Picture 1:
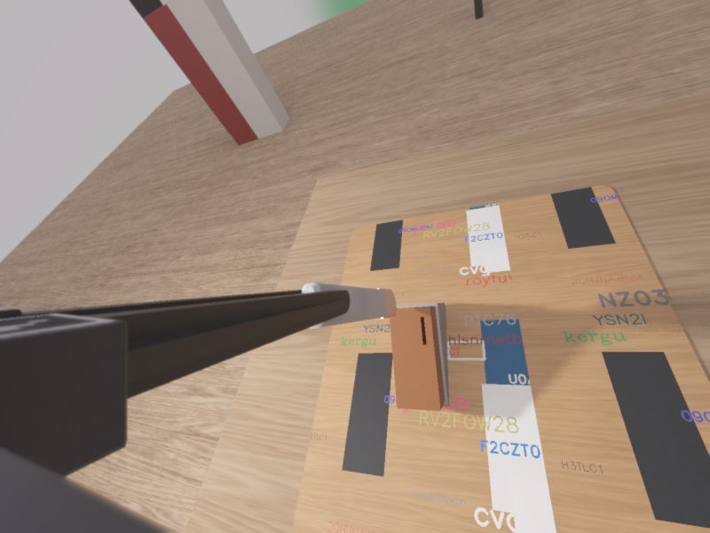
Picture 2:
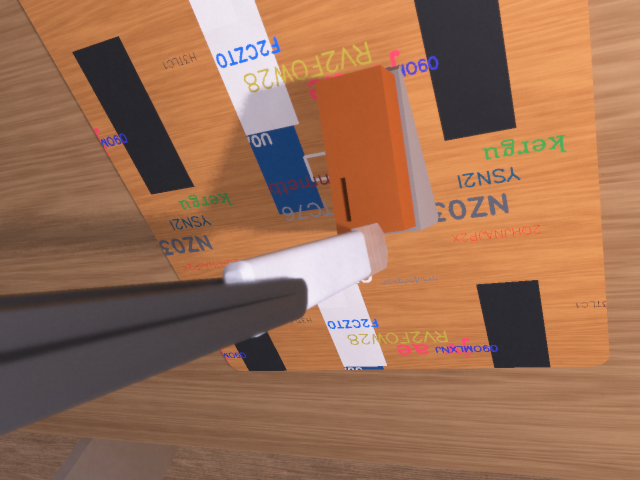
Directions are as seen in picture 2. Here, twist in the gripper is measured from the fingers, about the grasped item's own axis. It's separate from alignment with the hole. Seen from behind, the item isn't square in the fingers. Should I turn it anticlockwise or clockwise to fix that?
clockwise

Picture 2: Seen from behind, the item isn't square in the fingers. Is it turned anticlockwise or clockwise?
anticlockwise

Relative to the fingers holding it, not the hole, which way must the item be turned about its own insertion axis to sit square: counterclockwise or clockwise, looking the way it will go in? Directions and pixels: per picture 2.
Clockwise

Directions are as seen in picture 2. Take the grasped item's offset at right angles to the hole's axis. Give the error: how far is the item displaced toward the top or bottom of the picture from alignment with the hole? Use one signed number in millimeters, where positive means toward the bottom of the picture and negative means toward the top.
+24.1 mm

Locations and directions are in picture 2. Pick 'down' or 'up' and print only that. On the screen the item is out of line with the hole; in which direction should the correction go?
up

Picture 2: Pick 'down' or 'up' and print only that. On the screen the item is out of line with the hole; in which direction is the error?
down

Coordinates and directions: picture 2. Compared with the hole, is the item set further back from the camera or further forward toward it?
Further forward

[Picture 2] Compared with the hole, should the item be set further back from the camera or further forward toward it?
Further back

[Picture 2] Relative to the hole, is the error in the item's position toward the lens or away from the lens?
Toward the lens

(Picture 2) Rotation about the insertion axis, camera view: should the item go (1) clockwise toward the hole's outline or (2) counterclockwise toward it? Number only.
1

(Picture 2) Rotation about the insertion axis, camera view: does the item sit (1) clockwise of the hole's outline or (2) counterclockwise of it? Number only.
2
